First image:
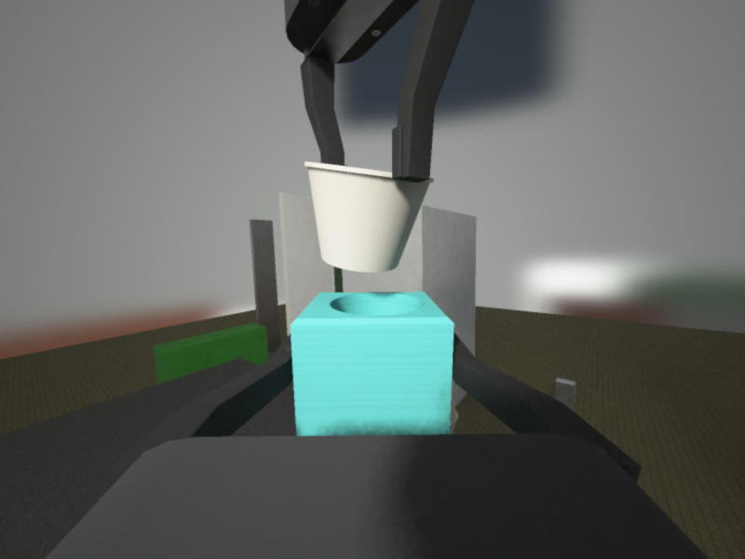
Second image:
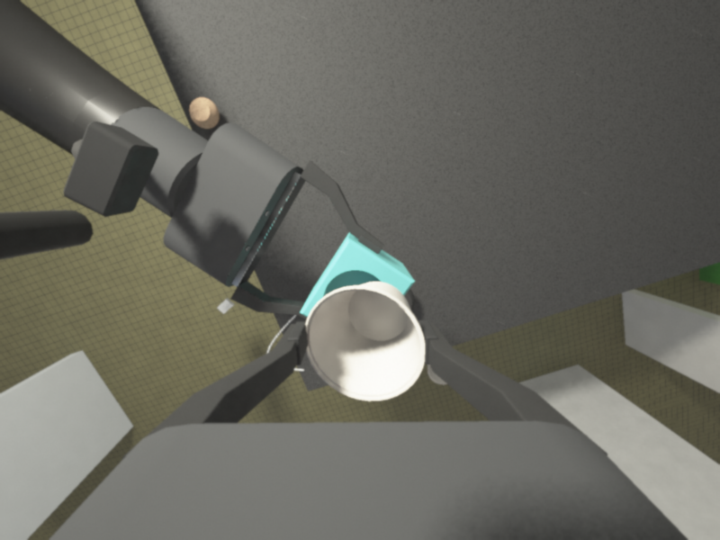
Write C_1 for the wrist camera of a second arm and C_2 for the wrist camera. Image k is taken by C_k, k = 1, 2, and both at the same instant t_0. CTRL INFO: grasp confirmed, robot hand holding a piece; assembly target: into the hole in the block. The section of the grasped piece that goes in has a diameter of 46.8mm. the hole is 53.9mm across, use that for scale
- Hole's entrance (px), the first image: [376, 302]
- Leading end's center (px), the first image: [360, 259]
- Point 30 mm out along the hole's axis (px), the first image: [376, 249]
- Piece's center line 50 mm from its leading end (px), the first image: [369, 172]
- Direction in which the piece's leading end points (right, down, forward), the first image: [-0.12, 0.93, 0.35]
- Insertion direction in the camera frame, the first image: [0.01, 0.99, 0.16]
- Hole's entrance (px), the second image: [355, 301]
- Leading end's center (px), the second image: [377, 312]
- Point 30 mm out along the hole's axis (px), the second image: [354, 316]
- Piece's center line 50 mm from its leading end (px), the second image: [361, 345]
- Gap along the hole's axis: 24 mm
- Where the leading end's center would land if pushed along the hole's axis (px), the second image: [376, 300]
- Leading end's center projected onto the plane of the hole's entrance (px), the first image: [360, 297]

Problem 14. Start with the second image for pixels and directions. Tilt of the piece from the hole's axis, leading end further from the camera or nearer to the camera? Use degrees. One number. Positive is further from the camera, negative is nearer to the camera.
1

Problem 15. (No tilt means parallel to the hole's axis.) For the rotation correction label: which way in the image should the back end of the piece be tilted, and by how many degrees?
Right, 14°

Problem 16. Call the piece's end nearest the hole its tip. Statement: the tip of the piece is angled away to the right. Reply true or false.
true
